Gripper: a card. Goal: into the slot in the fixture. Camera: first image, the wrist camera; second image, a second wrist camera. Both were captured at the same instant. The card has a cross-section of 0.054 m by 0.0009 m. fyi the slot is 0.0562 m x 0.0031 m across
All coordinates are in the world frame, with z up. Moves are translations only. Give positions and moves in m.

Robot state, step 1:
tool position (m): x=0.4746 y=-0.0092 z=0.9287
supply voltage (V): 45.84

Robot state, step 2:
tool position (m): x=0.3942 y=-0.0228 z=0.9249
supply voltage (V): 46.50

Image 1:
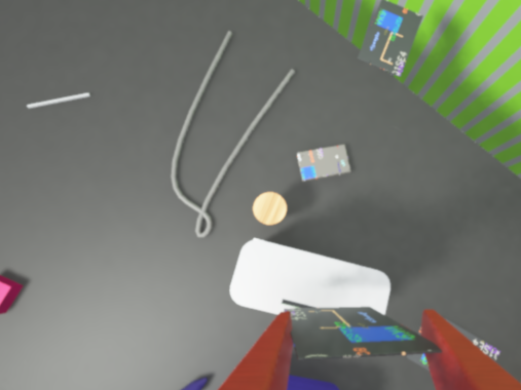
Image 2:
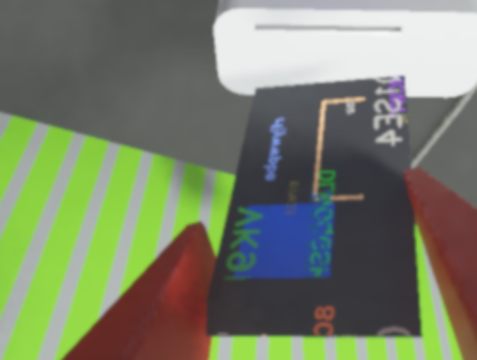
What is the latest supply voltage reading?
46.50 V
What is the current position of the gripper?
x=0.3942 y=-0.0228 z=0.9249
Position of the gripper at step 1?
x=0.4746 y=-0.0092 z=0.9287
